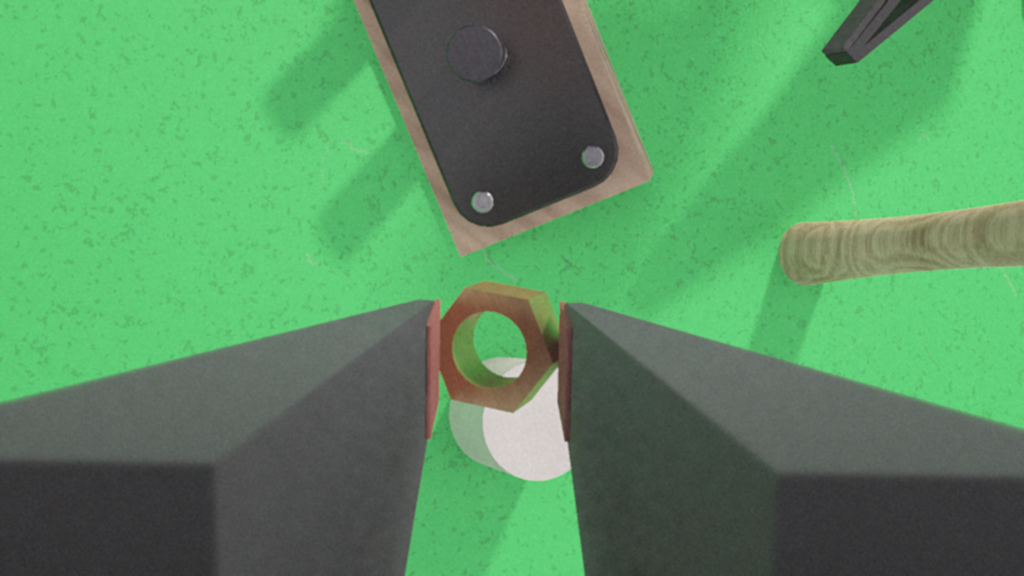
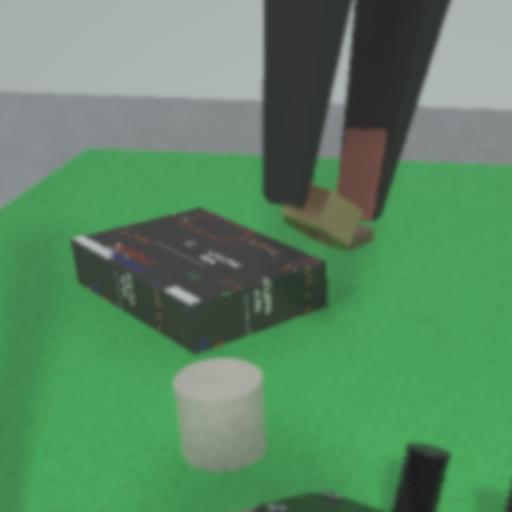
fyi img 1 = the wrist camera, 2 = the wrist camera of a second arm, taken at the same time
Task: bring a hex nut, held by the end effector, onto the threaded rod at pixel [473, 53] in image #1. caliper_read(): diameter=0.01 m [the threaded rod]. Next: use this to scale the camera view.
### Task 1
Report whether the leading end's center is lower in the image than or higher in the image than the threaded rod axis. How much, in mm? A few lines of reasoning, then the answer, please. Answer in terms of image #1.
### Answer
Leading end at [508, 340], threaded rod at [473, 53]
Gap along the axis ≈ 37.2 mm
Pushed straight on, it lands at [521, 300]
Its miss has a component of 246.8 px toward the bottom of the picture
Scale that way ≈ 5.8 px/mm
Offset = 246.8 / 5.8 = 42.6 mm
=> 42.6 mm lower

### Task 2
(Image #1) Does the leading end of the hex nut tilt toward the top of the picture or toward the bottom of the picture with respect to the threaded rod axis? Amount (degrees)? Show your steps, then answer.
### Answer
Leading end at [508, 340]
10 mm back along its center line: [485, 352]
If it were straight, that would be at [504, 354]
The difference has a component of 1.1 px toward the top of the picture
At about 7.23 px/mm, that's 1.1 / 7.23 = 0.2 mm
Its tail end leans asin(0.2 / 10) = 1° that way, so its leading end points toward the bottom of the picture
=> 1° down

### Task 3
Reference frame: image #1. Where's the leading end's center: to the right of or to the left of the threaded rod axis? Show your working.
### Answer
Leading end at [508, 340], threaded rod at [473, 53]
Gap along the axis ≈ 37.2 mm
Pushed straight on, it lands at [521, 300]
Its miss has a component of 46.8 px to the right
Scale that way ≈ 5.76 px/mm
Offset = 46.8 / 5.76 = 8.1 mm
=> right

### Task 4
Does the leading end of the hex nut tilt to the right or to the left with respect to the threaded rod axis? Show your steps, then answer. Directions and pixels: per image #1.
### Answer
Leading end at [508, 340]
10 mm back along its center line: [485, 352]
If it were straight, that would be at [504, 354]
The difference has a component of 19.6 px to the left
At about 7.35 px/mm, that's 19.6 / 7.35 = 2.7 mm
Its tail end leans asin(2.7 / 10) = 16° that way, so its leading end points to the right
=> right

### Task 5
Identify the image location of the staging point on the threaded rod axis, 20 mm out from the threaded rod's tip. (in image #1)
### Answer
[462, 46]

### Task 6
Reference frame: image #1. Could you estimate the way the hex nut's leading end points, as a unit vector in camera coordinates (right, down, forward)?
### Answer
[0.32, -0.12, 0.94]

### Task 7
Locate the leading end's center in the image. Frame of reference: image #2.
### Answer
[314, 234]

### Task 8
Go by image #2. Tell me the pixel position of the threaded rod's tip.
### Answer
[429, 448]

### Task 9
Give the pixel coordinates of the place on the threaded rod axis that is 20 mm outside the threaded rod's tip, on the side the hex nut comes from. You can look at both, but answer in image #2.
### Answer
[452, 352]

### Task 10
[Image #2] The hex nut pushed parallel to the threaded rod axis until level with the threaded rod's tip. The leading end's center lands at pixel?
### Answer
[280, 393]

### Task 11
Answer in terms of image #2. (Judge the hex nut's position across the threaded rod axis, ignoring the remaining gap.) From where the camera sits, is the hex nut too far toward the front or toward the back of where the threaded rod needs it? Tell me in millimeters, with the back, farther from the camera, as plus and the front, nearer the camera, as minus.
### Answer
+27.0 mm

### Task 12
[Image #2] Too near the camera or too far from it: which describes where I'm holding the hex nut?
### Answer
Too far from it.
